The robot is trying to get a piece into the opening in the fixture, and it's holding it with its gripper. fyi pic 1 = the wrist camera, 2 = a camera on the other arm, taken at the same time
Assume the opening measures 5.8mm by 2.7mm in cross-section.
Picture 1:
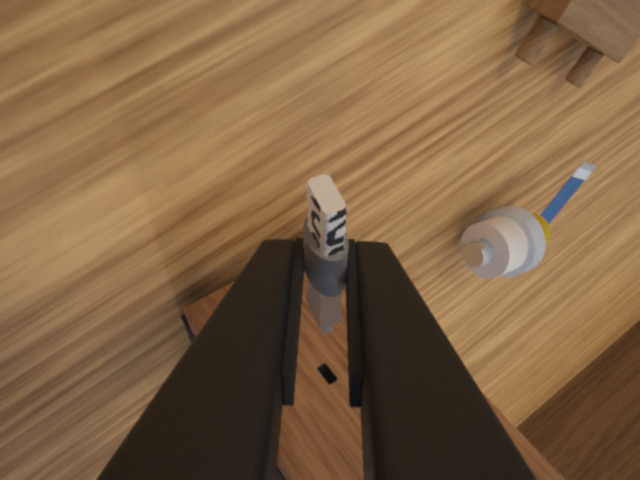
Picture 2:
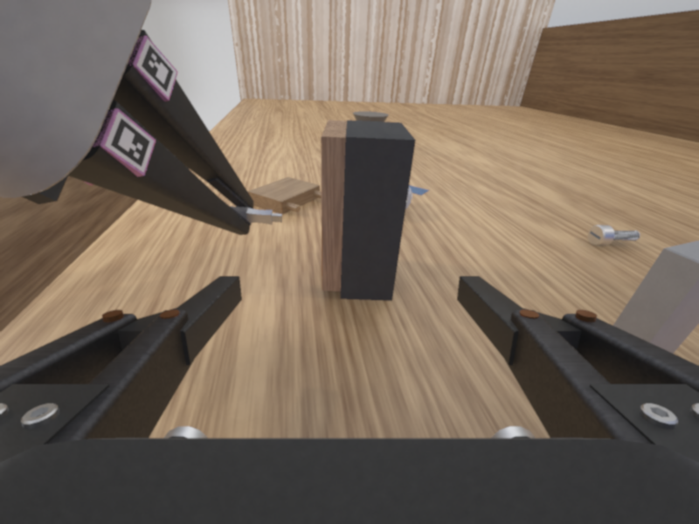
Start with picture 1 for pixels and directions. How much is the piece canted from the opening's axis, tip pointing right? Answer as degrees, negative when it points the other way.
-1
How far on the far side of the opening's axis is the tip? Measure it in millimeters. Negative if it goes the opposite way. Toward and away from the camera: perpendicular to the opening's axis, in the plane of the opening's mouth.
-1
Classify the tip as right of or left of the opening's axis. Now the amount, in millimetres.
left, 1 mm
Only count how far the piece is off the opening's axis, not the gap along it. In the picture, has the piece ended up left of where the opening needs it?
Yes
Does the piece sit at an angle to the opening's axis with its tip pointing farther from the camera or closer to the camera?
farther
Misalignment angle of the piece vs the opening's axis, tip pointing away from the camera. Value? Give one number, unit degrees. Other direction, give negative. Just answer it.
4
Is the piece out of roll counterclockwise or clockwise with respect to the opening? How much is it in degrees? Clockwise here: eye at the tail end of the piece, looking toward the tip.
clockwise, 13 degrees
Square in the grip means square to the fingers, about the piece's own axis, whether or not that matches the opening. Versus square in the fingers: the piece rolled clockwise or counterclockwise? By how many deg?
counterclockwise, 24 degrees
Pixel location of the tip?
(323, 323)
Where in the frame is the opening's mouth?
(327, 373)
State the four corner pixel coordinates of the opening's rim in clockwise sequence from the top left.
(317, 368), (324, 363), (337, 379), (329, 384)
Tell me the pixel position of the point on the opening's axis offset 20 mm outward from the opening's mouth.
(327, 336)
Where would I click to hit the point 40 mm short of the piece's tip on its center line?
(326, 213)
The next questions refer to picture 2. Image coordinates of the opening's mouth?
(324, 219)
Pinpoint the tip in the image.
(282, 218)
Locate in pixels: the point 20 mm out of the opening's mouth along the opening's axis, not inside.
(293, 217)
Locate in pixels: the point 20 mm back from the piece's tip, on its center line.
(250, 215)
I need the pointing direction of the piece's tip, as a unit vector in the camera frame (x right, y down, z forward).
[0.99, 0.07, 0.08]
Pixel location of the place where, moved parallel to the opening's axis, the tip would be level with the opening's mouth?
(324, 220)
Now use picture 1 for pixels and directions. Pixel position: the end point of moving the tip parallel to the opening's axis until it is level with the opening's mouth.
(323, 375)
